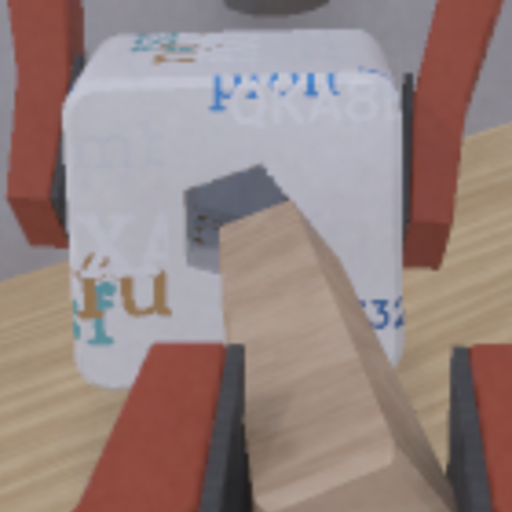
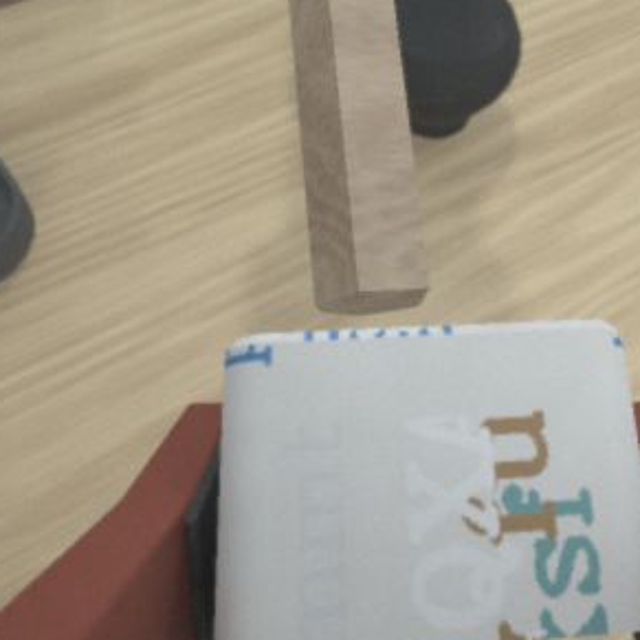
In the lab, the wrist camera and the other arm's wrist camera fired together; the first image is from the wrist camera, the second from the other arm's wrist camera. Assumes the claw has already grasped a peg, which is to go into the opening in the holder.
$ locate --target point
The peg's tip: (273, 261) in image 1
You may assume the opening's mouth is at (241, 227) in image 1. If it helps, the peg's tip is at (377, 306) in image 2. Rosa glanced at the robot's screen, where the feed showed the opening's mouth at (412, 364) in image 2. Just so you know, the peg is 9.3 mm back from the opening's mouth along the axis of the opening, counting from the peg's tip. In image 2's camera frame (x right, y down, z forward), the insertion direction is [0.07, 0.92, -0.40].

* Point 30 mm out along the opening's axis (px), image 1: (236, 308)
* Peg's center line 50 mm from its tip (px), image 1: (305, 375)
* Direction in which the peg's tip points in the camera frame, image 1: [-0.14, -0.05, 0.99]
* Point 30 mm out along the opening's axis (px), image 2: (401, 175)
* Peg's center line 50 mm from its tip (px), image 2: (345, 7)
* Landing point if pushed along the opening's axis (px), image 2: (380, 368)
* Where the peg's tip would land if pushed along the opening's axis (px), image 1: (273, 238)
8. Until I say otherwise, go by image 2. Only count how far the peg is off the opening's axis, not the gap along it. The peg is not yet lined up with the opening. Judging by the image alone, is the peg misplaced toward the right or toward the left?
Toward the left
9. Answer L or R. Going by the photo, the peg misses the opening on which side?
L
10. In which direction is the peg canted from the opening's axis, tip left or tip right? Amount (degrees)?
Right, 4 degrees
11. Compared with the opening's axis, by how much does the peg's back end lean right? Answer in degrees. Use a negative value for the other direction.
-4
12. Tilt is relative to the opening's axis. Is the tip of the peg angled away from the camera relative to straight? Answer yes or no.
yes
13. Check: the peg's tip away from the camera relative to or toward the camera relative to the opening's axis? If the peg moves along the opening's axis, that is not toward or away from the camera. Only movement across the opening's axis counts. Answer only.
Away
